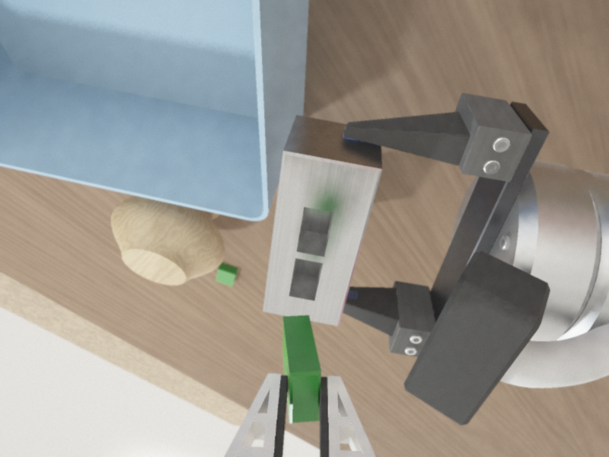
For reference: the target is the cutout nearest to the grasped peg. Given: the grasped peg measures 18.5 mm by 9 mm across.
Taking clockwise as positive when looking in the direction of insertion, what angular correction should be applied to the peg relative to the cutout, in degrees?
8°
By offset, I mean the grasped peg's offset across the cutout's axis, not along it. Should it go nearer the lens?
Yes
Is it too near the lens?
No
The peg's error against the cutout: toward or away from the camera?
Away
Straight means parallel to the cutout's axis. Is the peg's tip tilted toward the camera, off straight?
No.
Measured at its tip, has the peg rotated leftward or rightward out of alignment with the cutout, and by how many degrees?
Leftward, 11°
